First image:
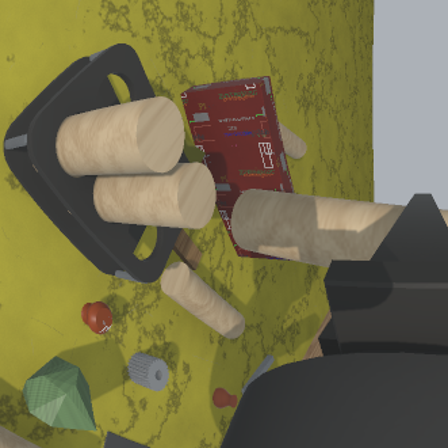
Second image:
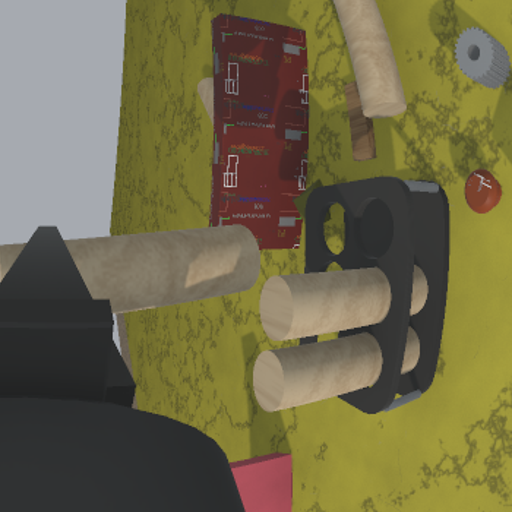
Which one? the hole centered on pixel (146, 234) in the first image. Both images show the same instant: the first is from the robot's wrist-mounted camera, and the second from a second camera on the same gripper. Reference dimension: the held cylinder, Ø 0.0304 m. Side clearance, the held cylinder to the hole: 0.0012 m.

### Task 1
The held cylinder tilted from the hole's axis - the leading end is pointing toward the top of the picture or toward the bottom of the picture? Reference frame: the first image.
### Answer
up

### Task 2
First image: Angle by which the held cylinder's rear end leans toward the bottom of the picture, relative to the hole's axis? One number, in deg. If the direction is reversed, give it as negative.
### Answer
6

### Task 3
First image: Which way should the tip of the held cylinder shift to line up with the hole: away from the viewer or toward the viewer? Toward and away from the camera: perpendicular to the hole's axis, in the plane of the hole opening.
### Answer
away

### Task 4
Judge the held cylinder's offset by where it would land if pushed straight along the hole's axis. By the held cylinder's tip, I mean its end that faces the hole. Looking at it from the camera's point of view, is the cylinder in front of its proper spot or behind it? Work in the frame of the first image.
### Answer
front

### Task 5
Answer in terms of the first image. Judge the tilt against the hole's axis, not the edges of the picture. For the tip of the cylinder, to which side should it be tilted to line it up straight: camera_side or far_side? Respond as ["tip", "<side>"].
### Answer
["tip", "camera_side"]

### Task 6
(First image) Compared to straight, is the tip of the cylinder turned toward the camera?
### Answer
No

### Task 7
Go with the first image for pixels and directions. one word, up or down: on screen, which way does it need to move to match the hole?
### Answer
down

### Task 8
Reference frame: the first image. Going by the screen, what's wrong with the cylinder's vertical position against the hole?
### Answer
It's high
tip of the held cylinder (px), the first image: (251, 219)
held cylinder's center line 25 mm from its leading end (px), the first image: (291, 226)
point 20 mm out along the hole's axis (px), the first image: (168, 236)
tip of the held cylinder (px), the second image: (239, 258)
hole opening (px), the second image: (372, 228)
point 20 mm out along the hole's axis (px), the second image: (348, 228)
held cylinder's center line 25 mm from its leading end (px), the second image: (193, 264)
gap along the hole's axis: 84.2 mm
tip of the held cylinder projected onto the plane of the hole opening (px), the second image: (365, 251)
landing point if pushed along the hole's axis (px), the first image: (139, 214)

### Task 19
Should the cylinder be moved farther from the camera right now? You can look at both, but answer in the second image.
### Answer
No

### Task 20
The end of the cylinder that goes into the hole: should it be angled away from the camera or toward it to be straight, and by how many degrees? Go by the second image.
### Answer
Toward the camera, 11°

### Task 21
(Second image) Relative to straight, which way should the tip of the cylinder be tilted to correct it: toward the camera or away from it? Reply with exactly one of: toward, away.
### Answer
toward
